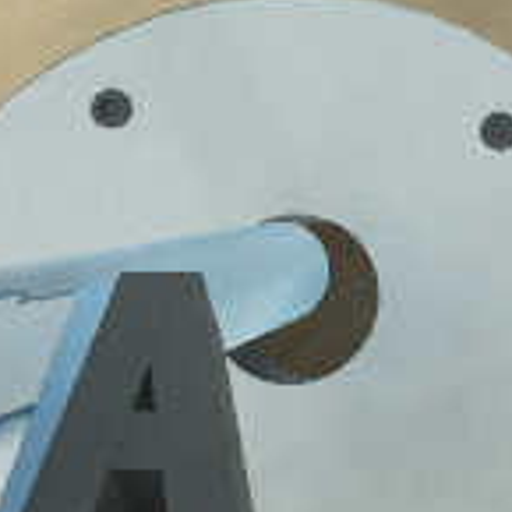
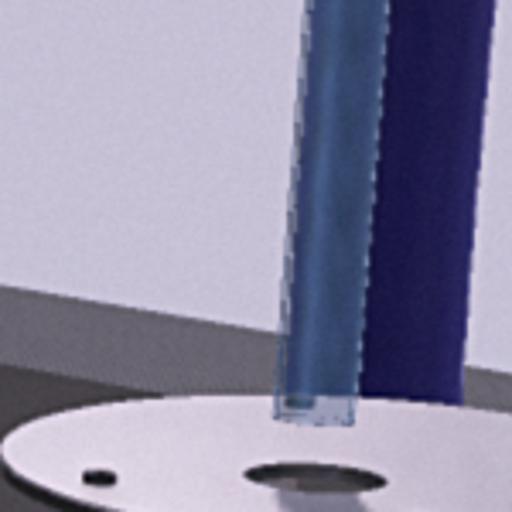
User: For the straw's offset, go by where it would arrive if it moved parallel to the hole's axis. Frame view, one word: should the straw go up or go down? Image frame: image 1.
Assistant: down
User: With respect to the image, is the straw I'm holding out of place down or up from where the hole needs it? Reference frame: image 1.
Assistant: up
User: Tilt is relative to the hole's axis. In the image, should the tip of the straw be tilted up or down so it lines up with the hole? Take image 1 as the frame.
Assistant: down
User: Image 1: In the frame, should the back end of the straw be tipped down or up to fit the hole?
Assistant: up
